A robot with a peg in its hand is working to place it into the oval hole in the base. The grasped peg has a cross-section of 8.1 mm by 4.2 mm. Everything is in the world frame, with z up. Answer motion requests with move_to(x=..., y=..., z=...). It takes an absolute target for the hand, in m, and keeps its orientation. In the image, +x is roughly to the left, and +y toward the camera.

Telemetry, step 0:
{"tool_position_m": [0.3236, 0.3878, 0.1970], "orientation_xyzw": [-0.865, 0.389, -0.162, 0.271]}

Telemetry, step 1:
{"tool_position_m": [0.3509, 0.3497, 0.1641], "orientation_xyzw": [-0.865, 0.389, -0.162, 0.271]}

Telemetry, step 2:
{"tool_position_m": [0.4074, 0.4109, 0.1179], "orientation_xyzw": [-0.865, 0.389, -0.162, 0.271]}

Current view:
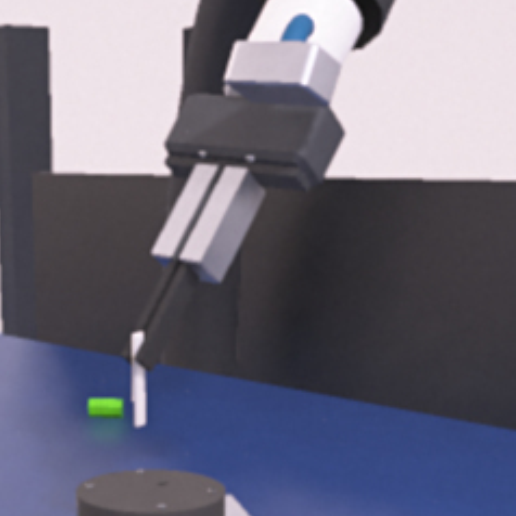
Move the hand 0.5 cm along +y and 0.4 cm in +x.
move_to(x=0.4114, y=0.4159, z=0.1179)
